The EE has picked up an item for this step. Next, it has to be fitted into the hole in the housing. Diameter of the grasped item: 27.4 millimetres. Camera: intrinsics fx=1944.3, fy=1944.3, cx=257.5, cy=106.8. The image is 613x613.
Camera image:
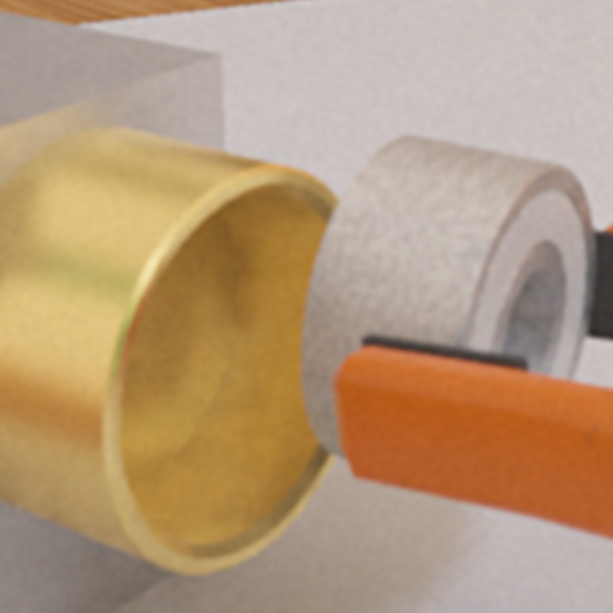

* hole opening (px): [251, 371]
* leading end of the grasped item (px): [384, 297]
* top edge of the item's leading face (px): [425, 138]
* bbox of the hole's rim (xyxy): [128, 195, 357, 547]
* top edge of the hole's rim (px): [300, 198]
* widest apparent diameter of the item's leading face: 330 px
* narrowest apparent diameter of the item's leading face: 140 px
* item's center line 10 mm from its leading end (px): [494, 324]
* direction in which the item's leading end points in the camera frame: [-0.85, -0.17, 0.50]
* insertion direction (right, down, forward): [-0.77, -0.16, 0.61]
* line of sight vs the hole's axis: 54 degrees
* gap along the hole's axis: 2.1 mm
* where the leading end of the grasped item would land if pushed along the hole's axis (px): [364, 291]
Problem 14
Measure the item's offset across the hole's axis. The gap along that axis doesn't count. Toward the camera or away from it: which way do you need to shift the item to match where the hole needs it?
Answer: Toward
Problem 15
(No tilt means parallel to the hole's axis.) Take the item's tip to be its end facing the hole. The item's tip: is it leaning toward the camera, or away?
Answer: toward
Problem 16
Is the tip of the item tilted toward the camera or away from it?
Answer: toward
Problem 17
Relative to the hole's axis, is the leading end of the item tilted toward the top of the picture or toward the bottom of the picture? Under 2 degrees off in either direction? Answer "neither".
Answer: neither
